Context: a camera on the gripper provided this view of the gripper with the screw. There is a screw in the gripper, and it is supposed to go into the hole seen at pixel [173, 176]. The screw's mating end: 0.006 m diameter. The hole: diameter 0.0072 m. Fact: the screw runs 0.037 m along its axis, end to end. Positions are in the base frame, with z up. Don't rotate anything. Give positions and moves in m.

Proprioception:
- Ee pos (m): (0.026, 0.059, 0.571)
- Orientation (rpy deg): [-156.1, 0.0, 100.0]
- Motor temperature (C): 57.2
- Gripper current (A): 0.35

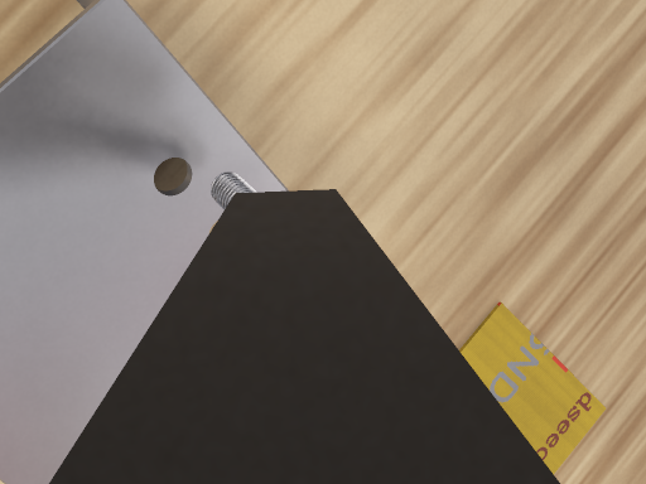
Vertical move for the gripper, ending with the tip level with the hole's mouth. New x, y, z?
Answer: (0.026, 0.059, 0.563)

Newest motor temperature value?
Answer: 57.2 C
